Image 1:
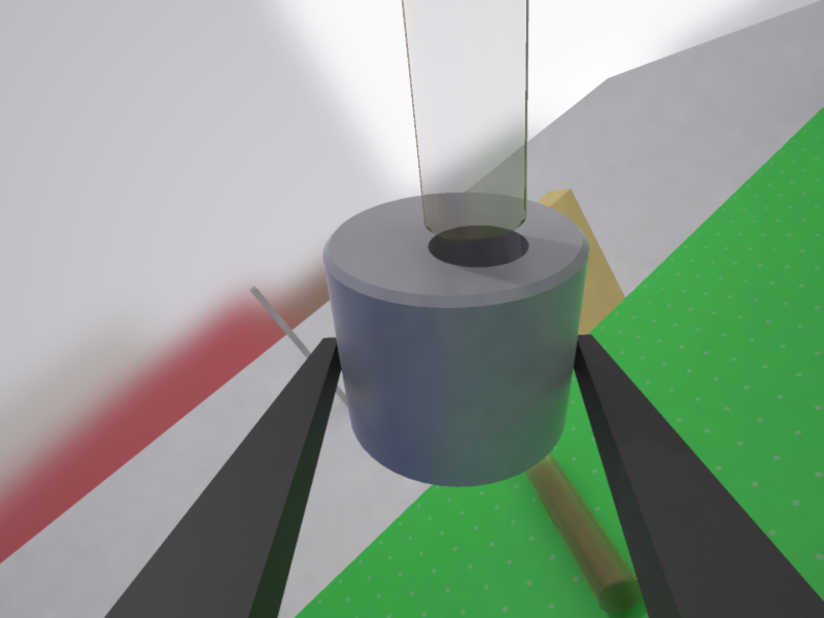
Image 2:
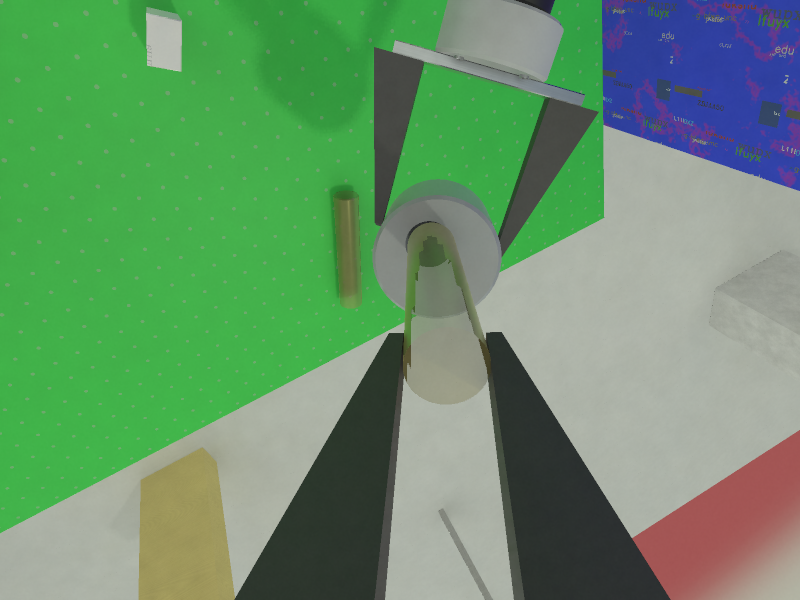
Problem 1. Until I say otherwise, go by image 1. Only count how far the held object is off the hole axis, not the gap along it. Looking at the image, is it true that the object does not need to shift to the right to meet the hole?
No

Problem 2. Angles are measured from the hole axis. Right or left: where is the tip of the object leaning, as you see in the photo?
right

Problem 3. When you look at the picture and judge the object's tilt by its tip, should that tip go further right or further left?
The tip should go further left.

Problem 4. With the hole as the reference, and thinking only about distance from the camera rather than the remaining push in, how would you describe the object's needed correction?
Further from the camera
